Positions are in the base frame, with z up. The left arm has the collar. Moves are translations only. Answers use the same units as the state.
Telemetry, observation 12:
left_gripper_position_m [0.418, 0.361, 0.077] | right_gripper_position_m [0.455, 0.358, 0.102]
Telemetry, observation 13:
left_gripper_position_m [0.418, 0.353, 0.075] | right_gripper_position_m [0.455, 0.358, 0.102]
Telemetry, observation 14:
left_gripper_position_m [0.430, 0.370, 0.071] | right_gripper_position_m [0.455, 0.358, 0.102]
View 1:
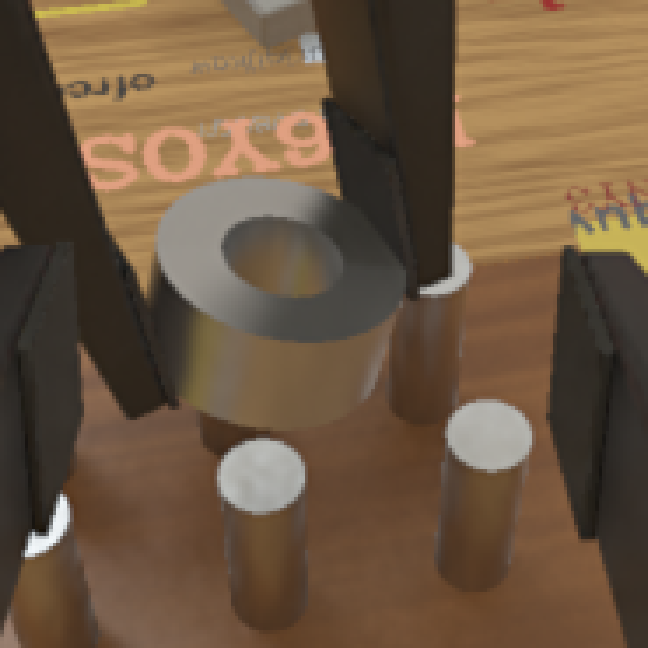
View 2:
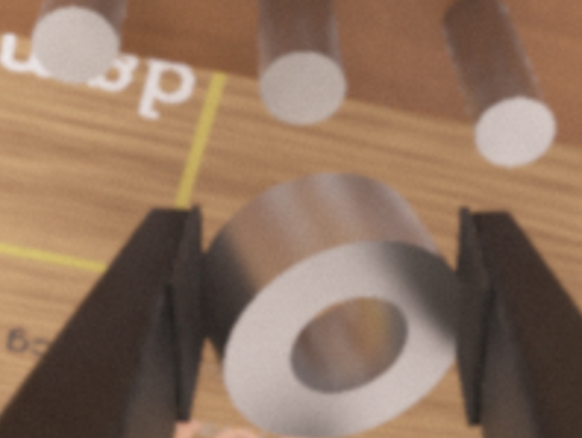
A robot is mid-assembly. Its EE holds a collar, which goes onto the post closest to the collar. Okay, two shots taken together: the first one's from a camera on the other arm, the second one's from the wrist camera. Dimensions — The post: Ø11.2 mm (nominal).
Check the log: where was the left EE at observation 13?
[0.418, 0.353, 0.075]
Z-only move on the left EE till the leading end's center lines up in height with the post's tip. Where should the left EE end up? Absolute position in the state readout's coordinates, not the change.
[0.430, 0.370, 0.039]
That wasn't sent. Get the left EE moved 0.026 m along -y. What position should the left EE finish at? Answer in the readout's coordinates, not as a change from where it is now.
[0.430, 0.344, 0.071]
